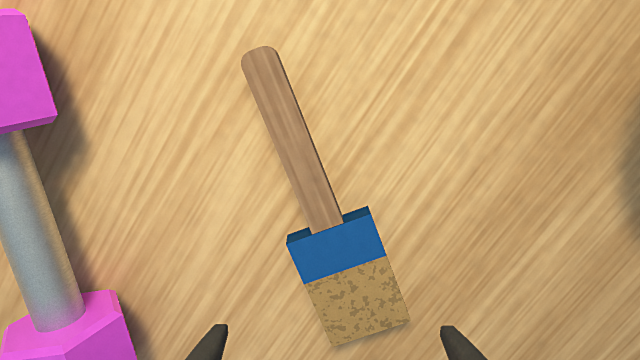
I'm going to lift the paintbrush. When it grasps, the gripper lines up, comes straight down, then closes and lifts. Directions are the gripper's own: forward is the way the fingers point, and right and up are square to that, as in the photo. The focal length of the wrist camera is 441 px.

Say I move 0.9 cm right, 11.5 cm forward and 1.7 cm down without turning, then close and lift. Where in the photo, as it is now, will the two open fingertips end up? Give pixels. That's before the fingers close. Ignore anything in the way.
[285, 227] and [396, 228]

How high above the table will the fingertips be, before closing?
0.6 cm

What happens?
It's held firmly, and lifts cleanly.
